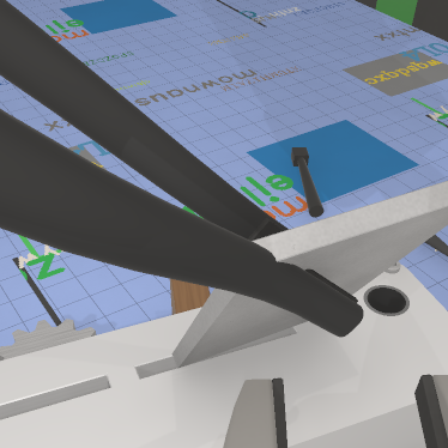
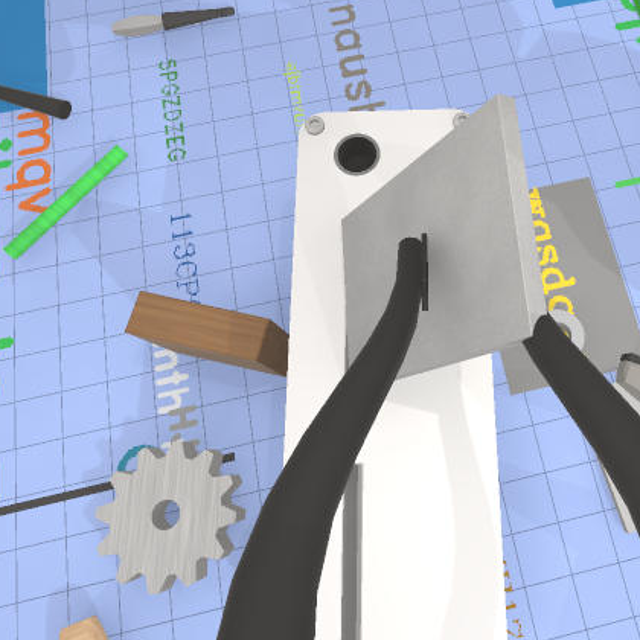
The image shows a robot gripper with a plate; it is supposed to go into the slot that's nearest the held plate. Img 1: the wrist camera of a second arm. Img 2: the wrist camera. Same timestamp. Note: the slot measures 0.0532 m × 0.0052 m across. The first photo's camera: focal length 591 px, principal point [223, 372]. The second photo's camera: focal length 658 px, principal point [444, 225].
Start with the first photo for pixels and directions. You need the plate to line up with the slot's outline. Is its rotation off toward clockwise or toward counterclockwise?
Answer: It's off toward counterclockwise.
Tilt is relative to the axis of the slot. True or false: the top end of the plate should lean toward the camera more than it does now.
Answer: False
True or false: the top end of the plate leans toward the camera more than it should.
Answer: True
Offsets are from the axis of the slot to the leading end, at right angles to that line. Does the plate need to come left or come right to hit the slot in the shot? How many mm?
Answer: Left, 10.1 mm
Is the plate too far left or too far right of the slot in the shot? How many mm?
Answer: Right, 10.1 mm
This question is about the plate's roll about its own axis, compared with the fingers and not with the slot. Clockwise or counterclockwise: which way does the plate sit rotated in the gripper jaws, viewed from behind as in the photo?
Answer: Counterclockwise
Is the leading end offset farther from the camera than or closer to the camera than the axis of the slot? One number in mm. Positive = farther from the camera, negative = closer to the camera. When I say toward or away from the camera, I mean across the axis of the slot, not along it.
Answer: 5.2
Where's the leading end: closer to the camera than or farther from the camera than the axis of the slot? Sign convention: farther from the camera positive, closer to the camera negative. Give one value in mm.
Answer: 5.2
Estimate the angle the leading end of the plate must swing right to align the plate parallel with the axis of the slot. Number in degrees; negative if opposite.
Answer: 14
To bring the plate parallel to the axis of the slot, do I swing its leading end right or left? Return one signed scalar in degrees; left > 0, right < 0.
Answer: -14
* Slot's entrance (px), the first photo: [218, 348]
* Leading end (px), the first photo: [251, 334]
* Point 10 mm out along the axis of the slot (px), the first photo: [218, 326]
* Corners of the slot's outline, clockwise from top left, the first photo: [135, 366], [290, 321], [297, 332], [140, 378]
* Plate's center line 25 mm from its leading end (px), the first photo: [275, 311]
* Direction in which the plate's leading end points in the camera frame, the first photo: [-0.23, 0.19, 0.95]
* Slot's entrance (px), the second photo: [354, 339]
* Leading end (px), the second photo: [352, 301]
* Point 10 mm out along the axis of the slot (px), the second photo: [350, 333]
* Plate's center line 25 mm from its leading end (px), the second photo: [390, 281]
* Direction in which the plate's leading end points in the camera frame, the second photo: [-0.53, 0.32, 0.79]
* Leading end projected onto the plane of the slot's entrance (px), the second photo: [353, 303]
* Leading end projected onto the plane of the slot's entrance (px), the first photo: [250, 338]
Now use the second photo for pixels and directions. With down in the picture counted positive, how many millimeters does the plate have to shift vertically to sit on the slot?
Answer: 11.4 mm
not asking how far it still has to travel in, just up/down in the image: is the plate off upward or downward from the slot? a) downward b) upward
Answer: b
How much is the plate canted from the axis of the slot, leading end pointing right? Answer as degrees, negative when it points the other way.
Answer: -31
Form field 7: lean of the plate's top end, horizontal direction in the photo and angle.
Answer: Right, 31°
